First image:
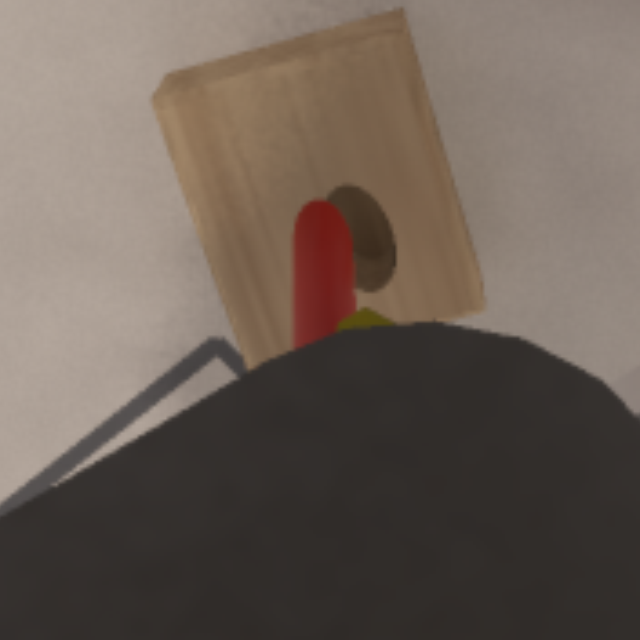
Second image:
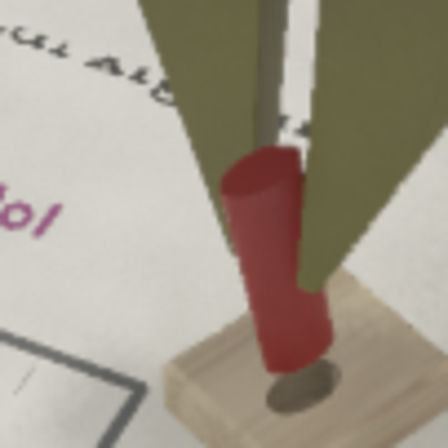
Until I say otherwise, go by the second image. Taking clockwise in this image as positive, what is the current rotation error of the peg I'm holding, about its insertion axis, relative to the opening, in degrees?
+10°

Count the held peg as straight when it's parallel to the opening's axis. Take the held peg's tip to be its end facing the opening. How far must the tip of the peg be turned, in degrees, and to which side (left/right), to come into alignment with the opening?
7 degrees, left

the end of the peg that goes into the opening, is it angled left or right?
right

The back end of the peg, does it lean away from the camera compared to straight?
No

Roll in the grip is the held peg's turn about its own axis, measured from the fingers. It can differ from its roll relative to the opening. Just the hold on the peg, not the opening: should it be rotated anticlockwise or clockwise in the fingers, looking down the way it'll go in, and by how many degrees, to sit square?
Anticlockwise, 28°

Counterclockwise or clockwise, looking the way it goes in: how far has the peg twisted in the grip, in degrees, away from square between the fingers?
clockwise, 28 degrees

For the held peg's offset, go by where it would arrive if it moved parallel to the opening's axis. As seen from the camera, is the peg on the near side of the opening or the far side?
far

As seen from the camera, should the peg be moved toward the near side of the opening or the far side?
near

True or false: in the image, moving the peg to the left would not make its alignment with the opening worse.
False
